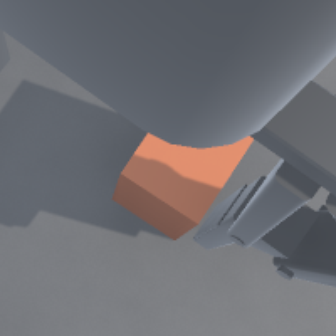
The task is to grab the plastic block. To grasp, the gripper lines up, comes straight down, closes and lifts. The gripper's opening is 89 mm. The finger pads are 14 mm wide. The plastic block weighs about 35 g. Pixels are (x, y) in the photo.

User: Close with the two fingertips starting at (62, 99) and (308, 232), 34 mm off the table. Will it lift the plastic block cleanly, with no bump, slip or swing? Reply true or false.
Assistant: true
